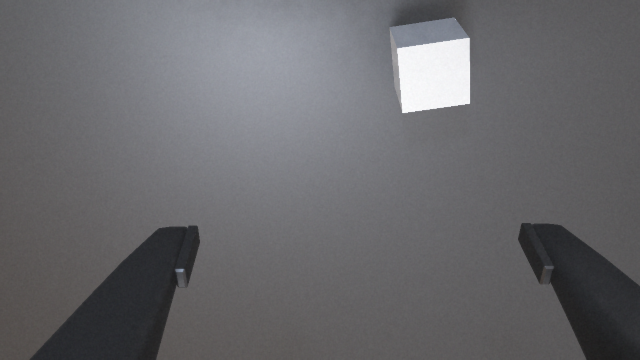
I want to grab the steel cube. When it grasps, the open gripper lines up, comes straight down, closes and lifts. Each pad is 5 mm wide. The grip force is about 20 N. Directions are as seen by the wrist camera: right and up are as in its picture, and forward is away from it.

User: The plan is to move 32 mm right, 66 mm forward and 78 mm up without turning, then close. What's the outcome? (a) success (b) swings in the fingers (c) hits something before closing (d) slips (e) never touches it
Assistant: e

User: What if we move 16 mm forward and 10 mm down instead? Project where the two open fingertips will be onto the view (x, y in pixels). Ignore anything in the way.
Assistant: (211, 265) and (498, 263)

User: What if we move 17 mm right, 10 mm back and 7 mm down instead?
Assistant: (264, 266) and (609, 263)

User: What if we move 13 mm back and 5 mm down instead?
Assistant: (187, 261) and (540, 258)

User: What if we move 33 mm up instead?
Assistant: (199, 99) and (519, 97)
